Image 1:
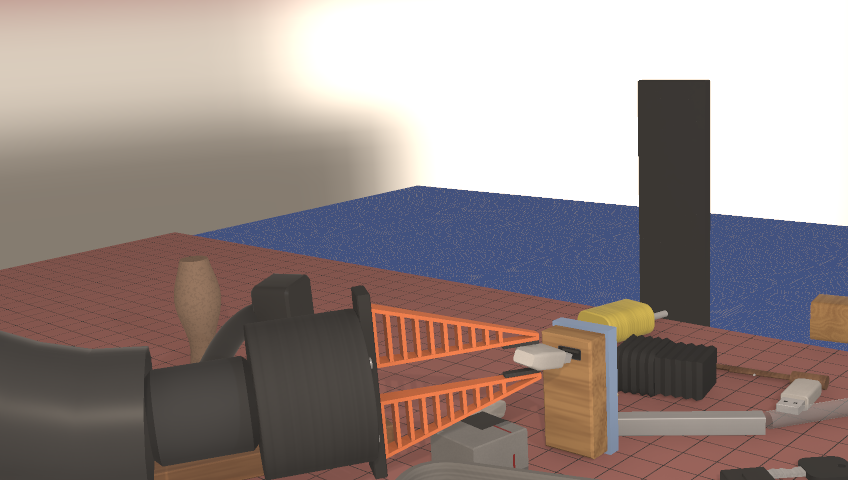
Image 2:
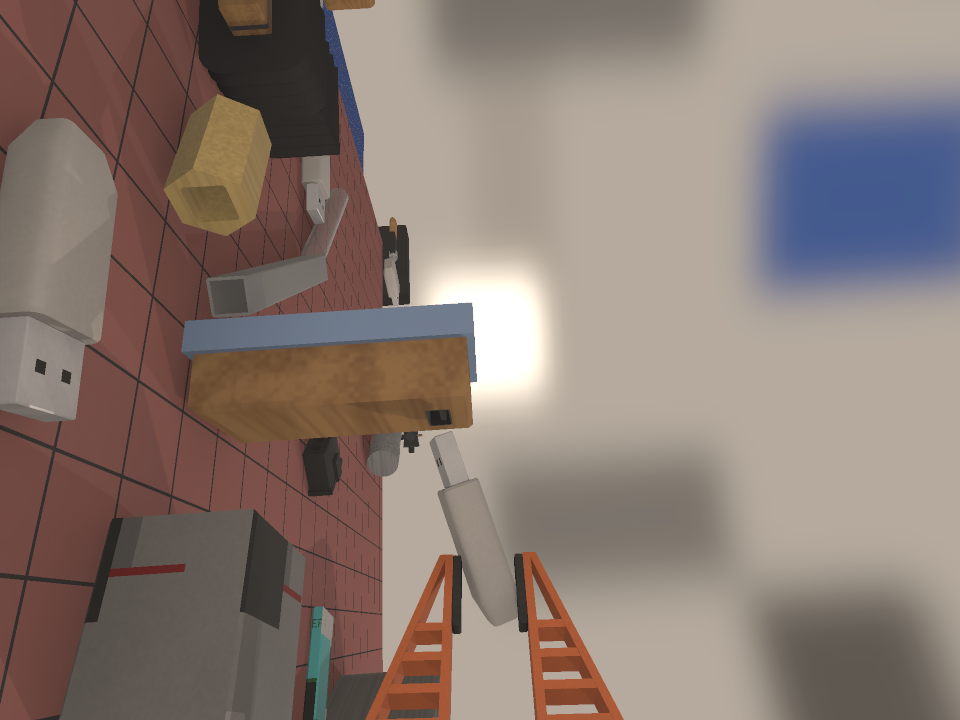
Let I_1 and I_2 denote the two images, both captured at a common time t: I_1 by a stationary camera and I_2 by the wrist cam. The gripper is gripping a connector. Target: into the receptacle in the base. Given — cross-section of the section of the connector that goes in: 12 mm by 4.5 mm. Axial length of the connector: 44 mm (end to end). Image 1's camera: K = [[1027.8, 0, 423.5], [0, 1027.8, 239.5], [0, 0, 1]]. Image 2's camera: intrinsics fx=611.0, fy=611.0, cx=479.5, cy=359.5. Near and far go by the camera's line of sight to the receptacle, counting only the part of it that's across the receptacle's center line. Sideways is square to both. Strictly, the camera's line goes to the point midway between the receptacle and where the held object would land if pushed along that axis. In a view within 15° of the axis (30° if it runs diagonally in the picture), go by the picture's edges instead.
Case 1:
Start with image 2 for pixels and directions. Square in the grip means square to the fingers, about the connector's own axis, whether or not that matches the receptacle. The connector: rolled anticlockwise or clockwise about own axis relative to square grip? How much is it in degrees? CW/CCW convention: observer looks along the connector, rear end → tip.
clockwise, 12 degrees

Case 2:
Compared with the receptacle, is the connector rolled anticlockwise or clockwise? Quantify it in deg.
clockwise, 10 degrees

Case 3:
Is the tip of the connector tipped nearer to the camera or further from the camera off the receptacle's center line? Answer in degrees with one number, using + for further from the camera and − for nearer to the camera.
-10

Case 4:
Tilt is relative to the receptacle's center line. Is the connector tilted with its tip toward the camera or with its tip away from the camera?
It's tilted 10° with its tip toward the camera.

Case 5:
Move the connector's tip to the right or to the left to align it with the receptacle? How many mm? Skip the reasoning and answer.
0.0 mm

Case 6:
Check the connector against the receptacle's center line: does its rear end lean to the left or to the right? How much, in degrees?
right, 16 degrees

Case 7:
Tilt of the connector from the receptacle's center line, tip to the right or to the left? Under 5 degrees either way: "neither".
left
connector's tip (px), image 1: (560, 354)
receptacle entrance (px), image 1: (569, 352)
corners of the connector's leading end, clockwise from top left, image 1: (550, 346), (572, 354), (570, 363), (548, 355)
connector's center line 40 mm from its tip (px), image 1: (527, 357)
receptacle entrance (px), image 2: (439, 417)
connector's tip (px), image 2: (440, 436)
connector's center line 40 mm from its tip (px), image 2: (497, 602)
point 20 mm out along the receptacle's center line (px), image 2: (442, 500)
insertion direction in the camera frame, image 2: [-0.07, -0.93, 0.37]
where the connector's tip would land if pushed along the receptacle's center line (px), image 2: (439, 415)
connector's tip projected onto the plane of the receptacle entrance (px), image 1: (566, 352)
